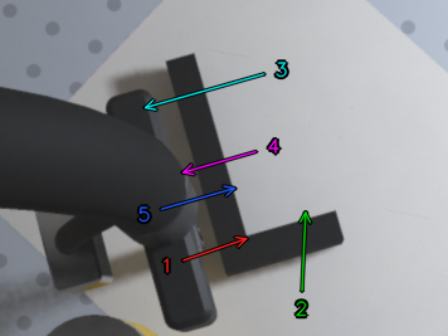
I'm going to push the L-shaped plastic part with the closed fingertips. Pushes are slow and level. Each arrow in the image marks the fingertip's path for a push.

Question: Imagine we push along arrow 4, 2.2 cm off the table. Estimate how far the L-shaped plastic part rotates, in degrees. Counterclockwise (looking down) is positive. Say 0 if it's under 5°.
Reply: 24
